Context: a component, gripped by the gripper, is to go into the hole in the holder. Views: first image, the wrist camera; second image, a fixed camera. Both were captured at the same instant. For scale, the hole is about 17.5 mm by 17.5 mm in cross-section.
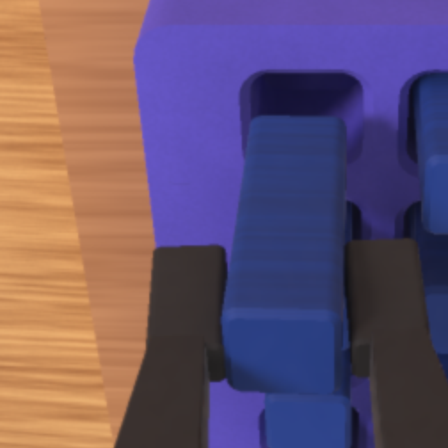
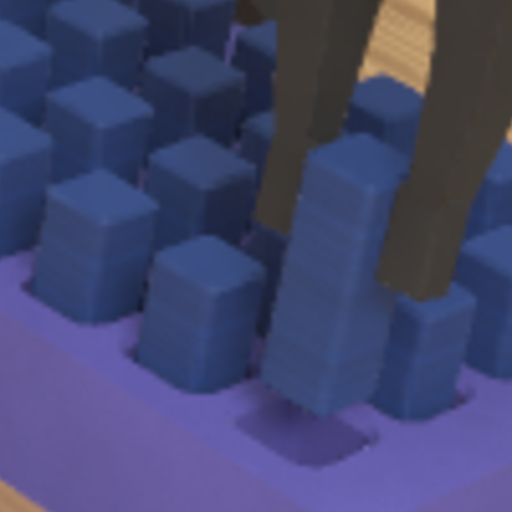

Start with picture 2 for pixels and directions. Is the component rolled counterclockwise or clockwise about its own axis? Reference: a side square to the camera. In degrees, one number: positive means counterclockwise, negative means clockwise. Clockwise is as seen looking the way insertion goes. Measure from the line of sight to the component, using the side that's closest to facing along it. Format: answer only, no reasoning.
-35
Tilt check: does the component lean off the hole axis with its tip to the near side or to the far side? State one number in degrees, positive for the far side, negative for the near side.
0
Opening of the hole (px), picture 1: (306, 125)
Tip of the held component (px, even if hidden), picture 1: (299, 151)
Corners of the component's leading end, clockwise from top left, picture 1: (256, 117), (340, 118), (340, 185), (259, 184)
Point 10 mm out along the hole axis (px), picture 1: (304, 164)
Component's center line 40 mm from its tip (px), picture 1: (282, 347)
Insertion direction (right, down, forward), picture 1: [0.07, -0.56, 0.83]
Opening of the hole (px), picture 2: (303, 424)
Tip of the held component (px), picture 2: (315, 389)
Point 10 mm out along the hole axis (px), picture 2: (315, 371)
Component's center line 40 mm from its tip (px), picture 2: (365, 167)
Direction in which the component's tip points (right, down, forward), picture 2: [-0.17, 0.87, 0.46]
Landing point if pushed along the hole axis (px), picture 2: (307, 427)
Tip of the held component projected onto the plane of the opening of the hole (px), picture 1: (300, 125)
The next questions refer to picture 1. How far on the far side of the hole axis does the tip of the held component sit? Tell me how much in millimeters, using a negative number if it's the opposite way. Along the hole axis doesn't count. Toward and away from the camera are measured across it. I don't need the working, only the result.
0.0
